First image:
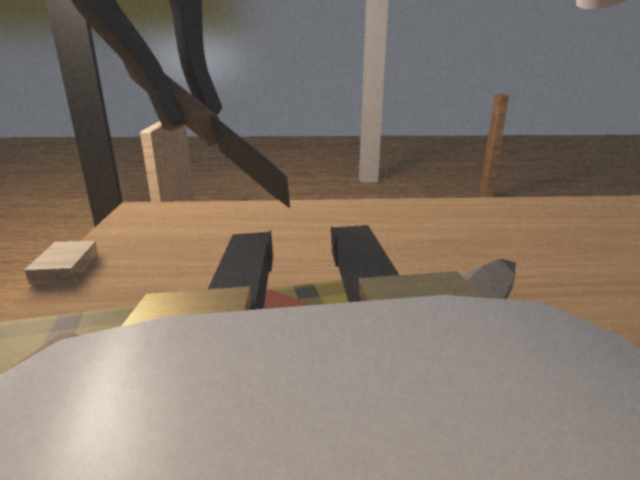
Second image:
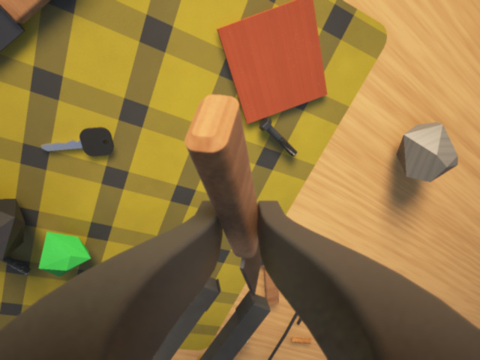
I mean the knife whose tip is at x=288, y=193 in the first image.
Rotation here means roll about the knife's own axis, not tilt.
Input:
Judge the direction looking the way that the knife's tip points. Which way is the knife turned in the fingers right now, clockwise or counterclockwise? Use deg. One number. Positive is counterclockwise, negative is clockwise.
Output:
-13
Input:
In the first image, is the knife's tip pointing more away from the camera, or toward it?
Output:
toward
